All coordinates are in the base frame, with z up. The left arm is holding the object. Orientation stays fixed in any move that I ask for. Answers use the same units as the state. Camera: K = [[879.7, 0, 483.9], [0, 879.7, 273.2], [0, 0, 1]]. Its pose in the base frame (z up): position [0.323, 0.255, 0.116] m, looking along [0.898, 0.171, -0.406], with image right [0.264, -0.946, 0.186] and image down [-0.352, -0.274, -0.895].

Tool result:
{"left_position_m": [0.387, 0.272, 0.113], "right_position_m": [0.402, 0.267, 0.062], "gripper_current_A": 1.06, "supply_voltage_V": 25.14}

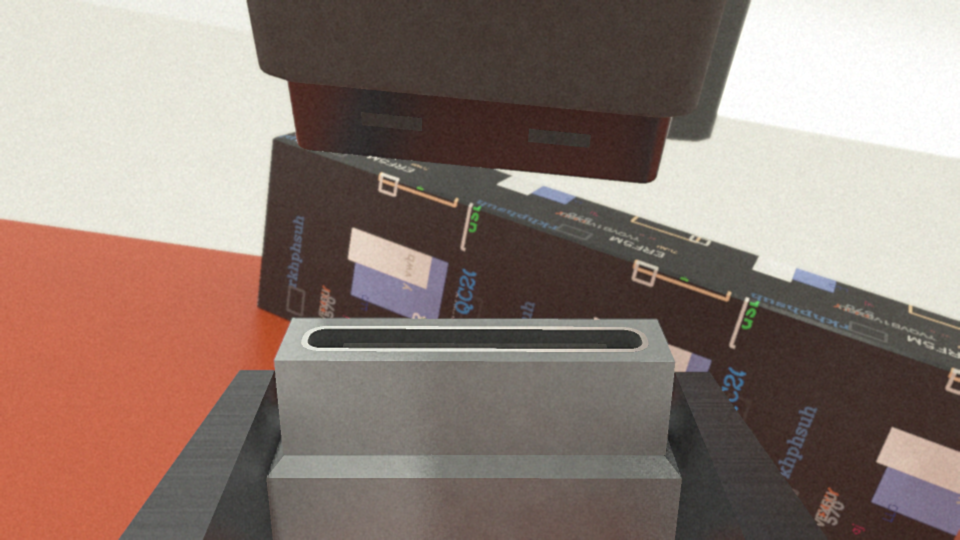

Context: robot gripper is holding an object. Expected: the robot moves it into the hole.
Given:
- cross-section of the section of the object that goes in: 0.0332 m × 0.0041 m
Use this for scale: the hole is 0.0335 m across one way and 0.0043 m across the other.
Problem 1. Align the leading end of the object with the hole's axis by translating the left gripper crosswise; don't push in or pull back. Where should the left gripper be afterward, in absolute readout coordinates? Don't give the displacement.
[0.387, 0.272, 0.113]

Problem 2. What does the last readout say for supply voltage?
25.14 V

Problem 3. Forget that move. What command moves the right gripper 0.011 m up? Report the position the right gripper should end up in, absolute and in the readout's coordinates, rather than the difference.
[0.402, 0.267, 0.073]
